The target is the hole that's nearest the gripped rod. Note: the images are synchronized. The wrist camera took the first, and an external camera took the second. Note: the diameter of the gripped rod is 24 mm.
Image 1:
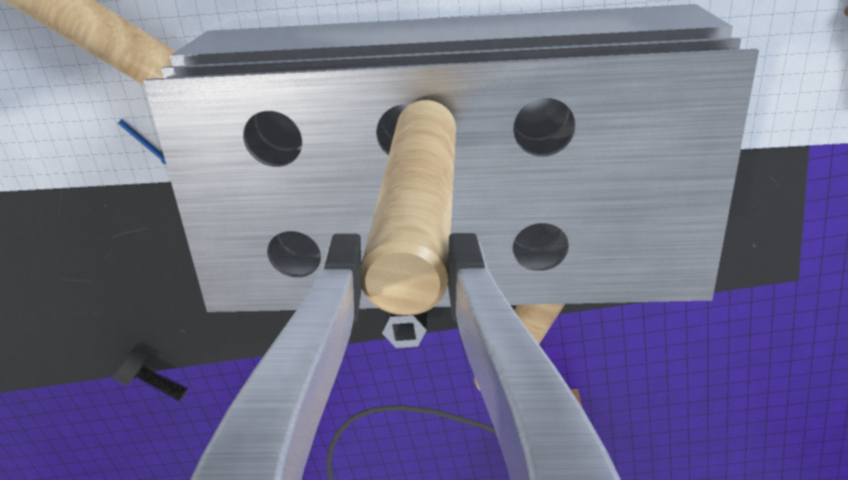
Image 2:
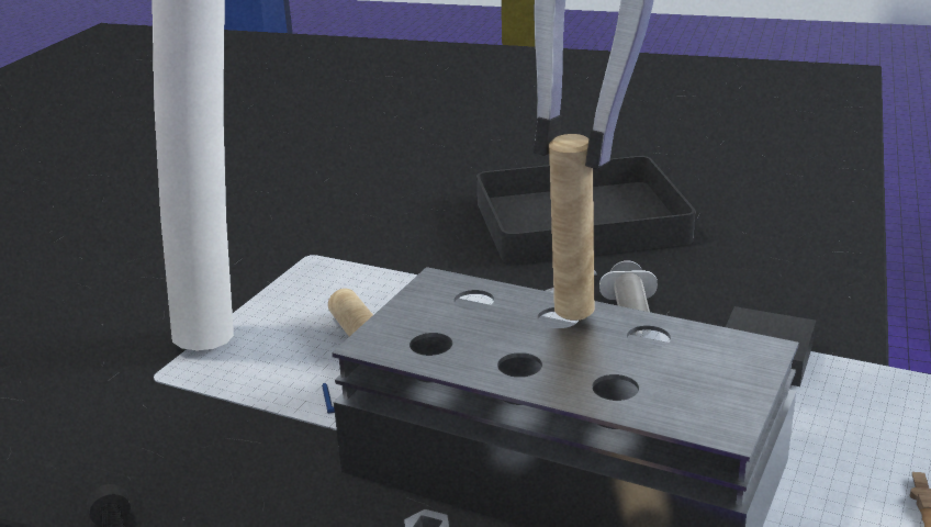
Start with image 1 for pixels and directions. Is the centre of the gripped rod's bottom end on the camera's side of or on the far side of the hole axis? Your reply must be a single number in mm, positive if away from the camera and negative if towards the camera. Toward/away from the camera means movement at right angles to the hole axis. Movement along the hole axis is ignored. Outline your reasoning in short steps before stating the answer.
Image 1: leading end at (426, 127), hole at (406, 133)
Image 2: leading end at (574, 311), hole at (558, 317)
Let g be the gap along the axis, d the offset away from image 1's camera, and s the offset to the right in image 1
s ≈ 7.7 mm
In image 1 it looks -4.3 mm out along the axis: 0.36 g + 0.93 d - 0.04 s = -4.3
In image 2 it looks 3.6 mm out along the axis: 0.86 g - 0.42 d - 0.29 s = 3.6
Solving: g = 3.9 mm, d = -5.8 mm
So: -5.8

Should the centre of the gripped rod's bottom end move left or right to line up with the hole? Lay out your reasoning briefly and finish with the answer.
Leading end at (426, 127), hole at (406, 133)
Gap along the axis ≈ 3.9 mm
Pushed straight in, it lands at (426, 123)
Its miss has a component of 18.7 px right
Scale that way ≈ 2.41 px/mm
Offset = 18.7 / 2.41 = 7.8 mm
So: Left

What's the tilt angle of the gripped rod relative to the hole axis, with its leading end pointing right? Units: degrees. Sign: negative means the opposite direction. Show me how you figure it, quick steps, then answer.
Leading end at (426, 127)
50 mm back along its center line: (418, 181)
If it were straight, that would be at (420, 177)
The difference has a component of 1.2 px left
At about 2.91 px/mm, that's 1.2 / 2.91 = 0.4 mm
Its back end leans asin(0.4 / 50) = 0° that way
So: 0

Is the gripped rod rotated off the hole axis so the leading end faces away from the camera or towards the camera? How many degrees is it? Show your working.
If it were straight, the gripped rod would be seen about 20° from end-on
It's seen about 22° from end-on
Its back end leans 22 - 20 = 2° away from the camera, so its leading end points towards the camera
So: Towards, 2 deg

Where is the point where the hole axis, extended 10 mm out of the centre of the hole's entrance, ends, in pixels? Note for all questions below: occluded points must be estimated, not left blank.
(404, 142)

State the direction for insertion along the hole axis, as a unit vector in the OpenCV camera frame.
[0.05, -0.50, 0.86]

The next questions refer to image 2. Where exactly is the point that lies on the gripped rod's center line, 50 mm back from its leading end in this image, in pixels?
(572, 238)

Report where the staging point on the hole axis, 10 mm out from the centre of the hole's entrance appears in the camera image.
(558, 303)

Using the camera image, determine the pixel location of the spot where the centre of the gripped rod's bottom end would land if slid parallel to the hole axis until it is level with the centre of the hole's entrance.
(574, 317)
